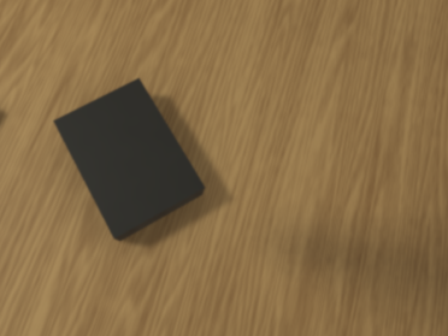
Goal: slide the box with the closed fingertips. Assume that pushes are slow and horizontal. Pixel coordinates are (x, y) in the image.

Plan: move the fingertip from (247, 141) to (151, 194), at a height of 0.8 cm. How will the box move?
It slides, and turns clockwise by about 35° (seen from above).
